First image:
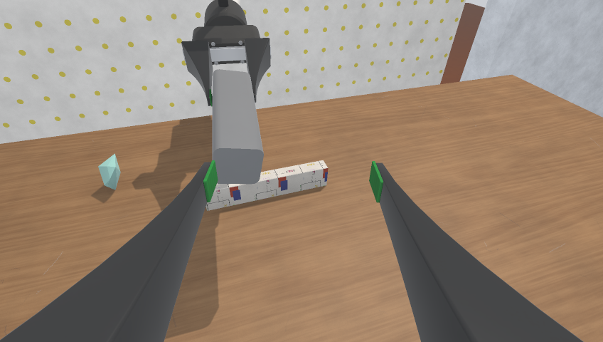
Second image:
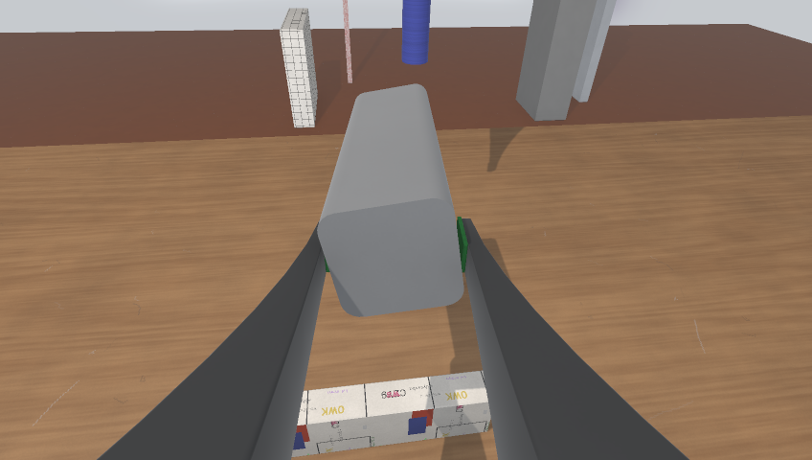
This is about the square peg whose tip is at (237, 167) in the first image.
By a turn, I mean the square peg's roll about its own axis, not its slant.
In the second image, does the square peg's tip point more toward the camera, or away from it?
Away
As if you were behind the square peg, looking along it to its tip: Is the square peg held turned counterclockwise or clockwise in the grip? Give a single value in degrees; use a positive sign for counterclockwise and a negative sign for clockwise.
10
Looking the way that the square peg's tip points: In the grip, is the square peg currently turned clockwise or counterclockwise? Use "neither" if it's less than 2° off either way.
Counterclockwise
